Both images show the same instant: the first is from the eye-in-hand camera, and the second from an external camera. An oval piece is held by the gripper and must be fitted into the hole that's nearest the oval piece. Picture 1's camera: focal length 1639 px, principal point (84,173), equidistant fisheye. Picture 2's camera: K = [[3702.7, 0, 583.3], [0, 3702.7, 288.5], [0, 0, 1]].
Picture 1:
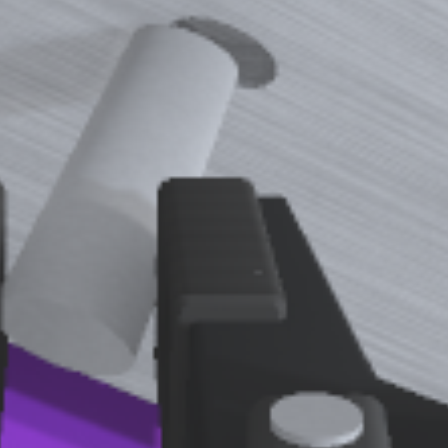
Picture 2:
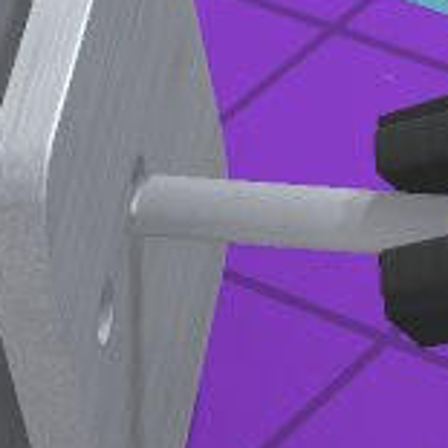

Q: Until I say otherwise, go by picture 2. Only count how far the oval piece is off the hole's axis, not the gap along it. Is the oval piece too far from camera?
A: No
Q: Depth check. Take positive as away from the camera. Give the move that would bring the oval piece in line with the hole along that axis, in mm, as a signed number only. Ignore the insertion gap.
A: +2
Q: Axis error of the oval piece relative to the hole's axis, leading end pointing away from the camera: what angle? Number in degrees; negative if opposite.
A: 10
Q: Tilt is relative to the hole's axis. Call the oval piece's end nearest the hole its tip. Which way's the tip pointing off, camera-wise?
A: Away from the camera.
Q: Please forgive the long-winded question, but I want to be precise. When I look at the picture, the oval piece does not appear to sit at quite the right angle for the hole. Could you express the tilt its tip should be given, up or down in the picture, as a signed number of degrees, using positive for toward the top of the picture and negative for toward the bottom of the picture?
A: -7°
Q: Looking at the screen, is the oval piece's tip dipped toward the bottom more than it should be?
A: No
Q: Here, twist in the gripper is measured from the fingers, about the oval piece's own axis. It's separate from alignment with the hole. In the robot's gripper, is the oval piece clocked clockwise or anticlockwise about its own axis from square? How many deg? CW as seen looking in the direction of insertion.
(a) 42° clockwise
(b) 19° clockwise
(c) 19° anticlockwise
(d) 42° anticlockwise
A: b
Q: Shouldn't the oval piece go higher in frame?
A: Yes
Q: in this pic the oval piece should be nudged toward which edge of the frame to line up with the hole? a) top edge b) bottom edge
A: a
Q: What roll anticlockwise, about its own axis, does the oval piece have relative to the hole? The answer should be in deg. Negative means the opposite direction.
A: 9
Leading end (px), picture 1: (185,55)
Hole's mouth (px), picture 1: (221,53)
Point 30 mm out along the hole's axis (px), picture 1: (224,260)
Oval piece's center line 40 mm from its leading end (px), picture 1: (78,299)
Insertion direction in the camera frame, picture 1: [0.06, -0.58, 0.81]
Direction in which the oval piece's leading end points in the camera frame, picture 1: [0.24, -0.48, 0.85]
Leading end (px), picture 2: (146,205)
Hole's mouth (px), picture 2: (137,184)
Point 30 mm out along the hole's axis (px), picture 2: (359,173)
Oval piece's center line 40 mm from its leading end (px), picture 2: (431,226)
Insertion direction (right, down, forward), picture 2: [-0.99, 0.05, 0.12]
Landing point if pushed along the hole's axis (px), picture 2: (135,205)
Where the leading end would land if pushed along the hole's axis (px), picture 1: (185,47)
